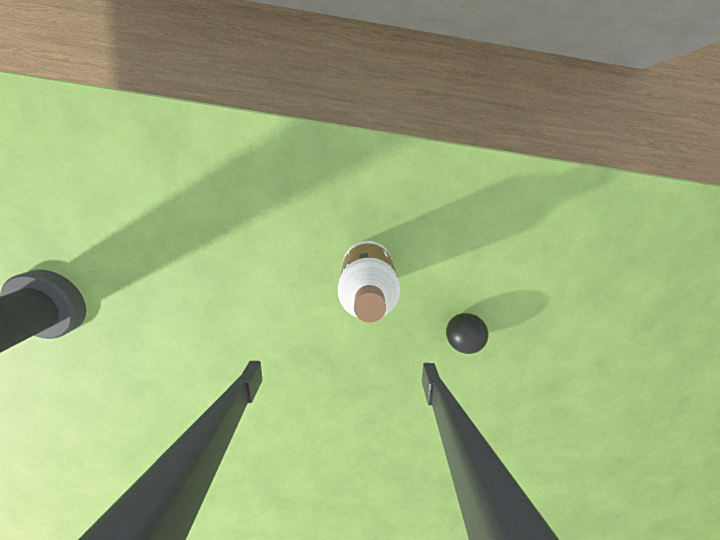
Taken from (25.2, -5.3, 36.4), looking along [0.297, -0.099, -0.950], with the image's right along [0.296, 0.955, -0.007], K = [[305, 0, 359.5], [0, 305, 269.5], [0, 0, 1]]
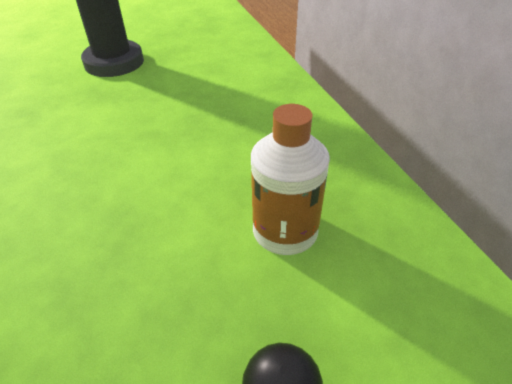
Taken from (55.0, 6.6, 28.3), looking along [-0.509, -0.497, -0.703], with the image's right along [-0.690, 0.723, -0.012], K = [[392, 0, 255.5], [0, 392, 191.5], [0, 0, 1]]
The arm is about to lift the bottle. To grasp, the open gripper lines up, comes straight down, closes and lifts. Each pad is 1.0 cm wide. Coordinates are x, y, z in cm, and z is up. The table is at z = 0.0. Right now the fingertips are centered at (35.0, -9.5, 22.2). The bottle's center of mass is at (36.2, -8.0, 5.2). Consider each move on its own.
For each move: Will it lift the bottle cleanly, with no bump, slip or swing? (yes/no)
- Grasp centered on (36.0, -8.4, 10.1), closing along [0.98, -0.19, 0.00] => yes
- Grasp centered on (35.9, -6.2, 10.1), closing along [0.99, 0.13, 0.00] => no
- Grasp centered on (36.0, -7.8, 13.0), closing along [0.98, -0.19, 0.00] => no
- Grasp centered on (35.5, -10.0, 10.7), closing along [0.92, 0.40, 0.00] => no
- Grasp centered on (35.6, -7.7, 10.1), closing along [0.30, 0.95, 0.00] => yes
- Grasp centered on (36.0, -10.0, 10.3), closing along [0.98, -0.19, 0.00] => no
